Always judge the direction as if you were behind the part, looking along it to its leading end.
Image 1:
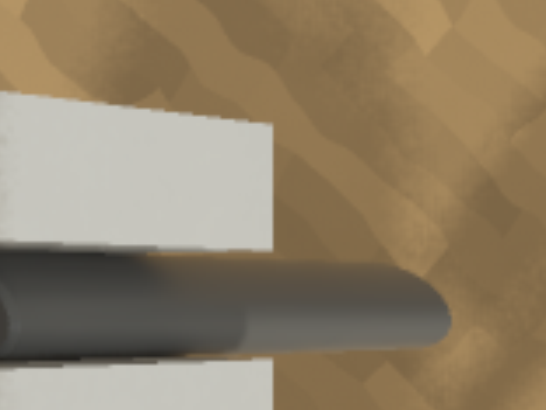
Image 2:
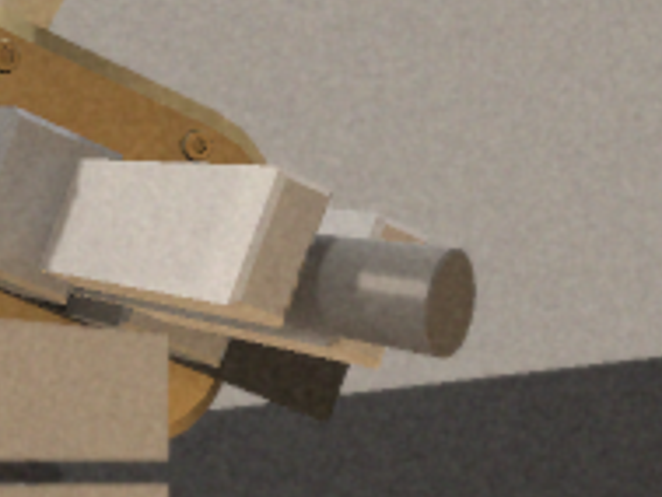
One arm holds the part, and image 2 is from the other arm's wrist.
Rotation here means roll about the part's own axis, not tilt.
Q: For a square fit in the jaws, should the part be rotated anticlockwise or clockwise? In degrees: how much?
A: 16° anticlockwise

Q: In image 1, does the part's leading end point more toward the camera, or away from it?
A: away

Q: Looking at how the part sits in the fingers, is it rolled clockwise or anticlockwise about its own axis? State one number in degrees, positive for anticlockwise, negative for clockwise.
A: -16
